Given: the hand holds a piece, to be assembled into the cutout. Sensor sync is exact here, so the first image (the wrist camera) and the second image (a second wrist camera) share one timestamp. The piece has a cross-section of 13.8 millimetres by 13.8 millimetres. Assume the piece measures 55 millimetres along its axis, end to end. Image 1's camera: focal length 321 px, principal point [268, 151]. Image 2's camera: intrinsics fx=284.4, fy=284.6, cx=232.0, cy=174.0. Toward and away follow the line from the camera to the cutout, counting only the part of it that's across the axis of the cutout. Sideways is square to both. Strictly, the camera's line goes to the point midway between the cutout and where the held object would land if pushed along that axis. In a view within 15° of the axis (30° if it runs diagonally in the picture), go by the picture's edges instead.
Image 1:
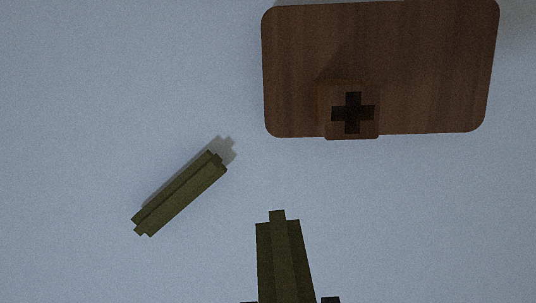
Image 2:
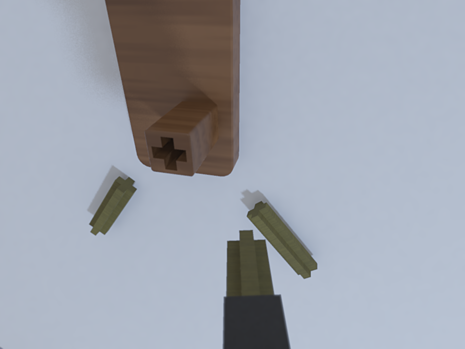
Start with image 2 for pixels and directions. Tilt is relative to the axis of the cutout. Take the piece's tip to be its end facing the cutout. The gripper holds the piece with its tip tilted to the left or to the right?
The tip is tilted to the left.

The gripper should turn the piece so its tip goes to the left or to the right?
So the tip goes to the right.

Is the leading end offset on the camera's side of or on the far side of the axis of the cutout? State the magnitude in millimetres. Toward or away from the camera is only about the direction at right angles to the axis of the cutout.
9.0 mm to the far side

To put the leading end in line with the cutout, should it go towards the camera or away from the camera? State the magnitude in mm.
9.0 mm towards

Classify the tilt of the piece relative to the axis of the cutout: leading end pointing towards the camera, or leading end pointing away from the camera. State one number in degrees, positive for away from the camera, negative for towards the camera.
10.2

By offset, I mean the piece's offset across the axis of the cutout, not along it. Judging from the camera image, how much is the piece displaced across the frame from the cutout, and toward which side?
41.1 mm toward the right

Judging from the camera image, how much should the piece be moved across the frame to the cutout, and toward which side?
41.1 mm toward the left

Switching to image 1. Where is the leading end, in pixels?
[277, 226]

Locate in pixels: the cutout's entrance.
[352, 113]

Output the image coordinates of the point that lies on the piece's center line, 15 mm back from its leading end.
[282, 264]

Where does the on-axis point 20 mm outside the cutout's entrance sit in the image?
[369, 124]

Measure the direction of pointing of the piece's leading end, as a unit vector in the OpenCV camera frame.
[-0.06, -0.50, 0.86]

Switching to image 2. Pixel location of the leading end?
[246, 245]

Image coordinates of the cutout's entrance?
[169, 154]

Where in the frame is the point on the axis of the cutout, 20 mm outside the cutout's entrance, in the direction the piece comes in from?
[142, 182]

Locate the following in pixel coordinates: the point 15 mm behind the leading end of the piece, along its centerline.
[248, 277]

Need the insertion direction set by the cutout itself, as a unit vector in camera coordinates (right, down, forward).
[0.24, -0.51, 0.82]

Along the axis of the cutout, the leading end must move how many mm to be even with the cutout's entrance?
14.2 mm

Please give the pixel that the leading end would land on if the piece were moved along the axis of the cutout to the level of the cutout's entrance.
[253, 219]

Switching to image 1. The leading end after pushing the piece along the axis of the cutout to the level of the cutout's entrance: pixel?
[277, 207]

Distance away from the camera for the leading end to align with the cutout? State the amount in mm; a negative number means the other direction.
-23.1

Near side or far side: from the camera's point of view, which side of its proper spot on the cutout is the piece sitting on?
Far side
